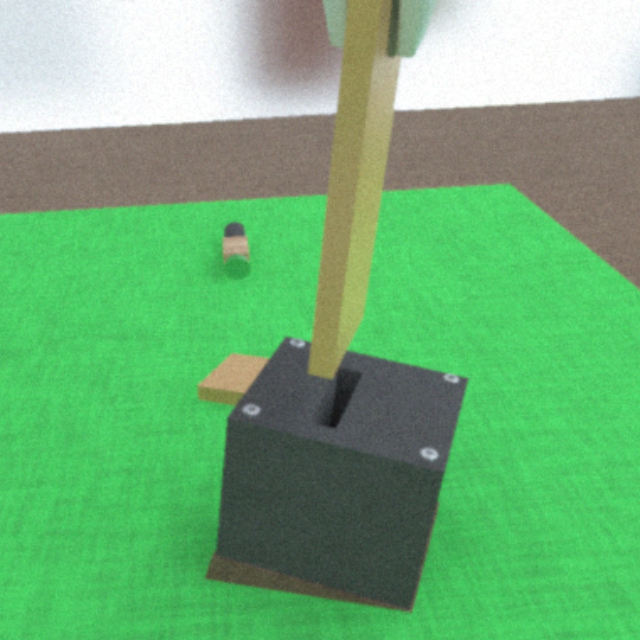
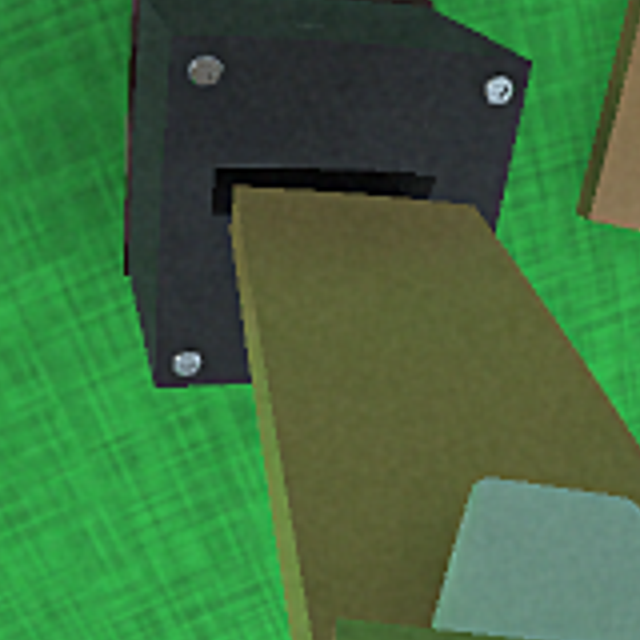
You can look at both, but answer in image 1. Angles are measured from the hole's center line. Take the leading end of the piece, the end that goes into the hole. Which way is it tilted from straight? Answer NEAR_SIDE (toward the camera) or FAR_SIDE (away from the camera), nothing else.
FAR_SIDE
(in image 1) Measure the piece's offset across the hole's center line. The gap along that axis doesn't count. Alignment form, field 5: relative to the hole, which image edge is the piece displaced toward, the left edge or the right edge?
Left edge
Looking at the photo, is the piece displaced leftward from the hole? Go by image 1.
Yes
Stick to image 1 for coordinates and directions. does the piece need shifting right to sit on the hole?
yes
